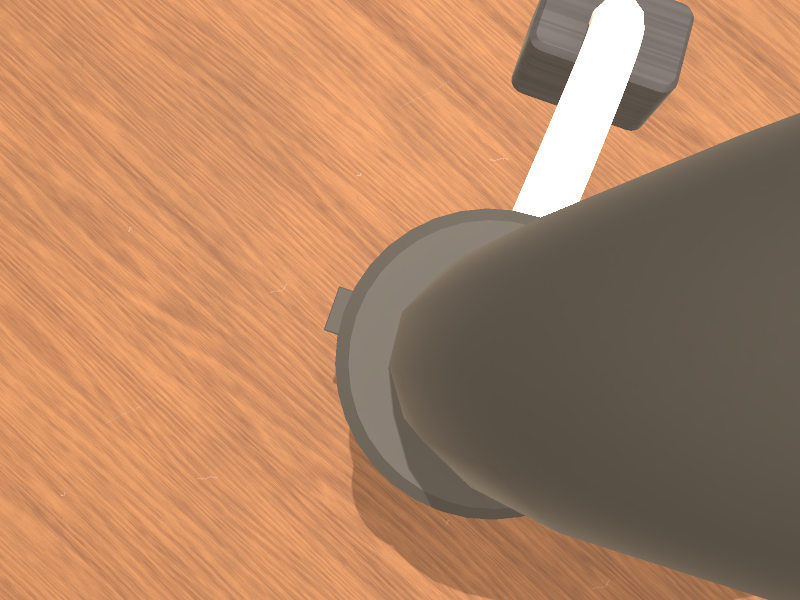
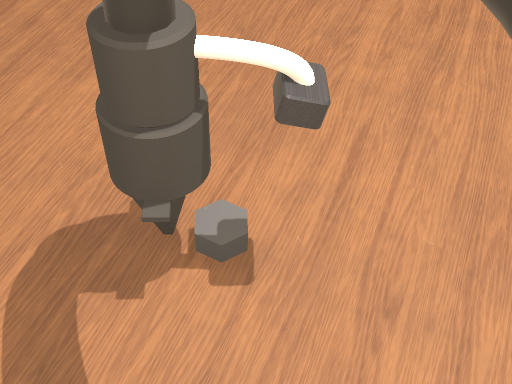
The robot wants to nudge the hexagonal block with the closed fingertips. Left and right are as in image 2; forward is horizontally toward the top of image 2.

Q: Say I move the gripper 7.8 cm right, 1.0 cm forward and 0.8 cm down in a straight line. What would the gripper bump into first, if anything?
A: The hexagonal block
